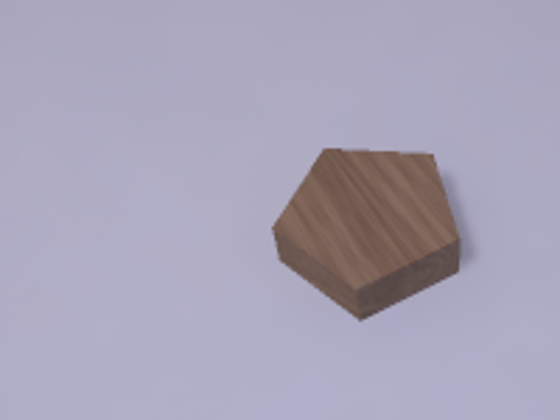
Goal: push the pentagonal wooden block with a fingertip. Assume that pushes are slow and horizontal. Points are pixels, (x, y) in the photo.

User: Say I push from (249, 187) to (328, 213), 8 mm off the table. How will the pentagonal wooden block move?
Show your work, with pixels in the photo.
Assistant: In the photo, it goes mostly right.
The center of mass is at (370, 226).
The push's line passes through the center of mass.
Pushing right, through the center of mass, slides it with almost no turn.
Answer: It slides along with almost no turn.
